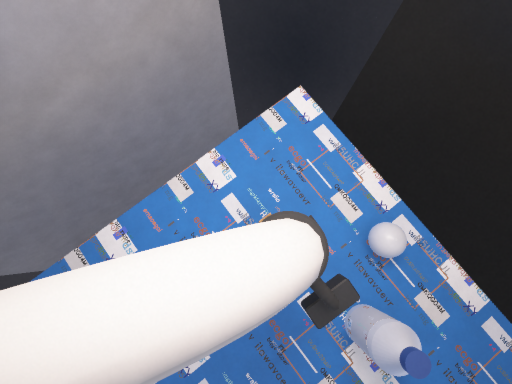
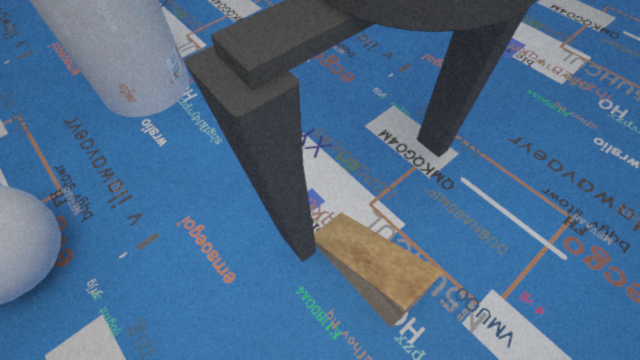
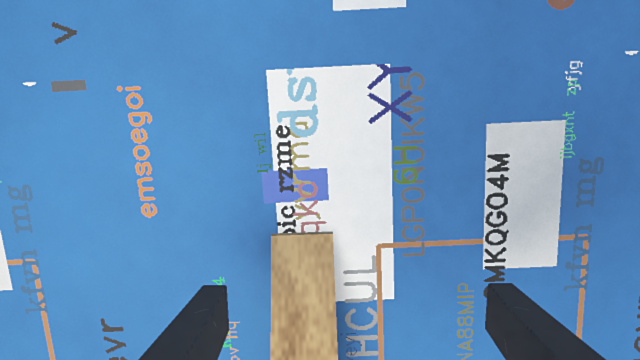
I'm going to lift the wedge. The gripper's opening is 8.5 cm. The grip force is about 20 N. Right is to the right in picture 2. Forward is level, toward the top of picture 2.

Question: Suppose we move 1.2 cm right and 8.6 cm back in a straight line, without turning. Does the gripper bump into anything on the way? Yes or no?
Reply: No
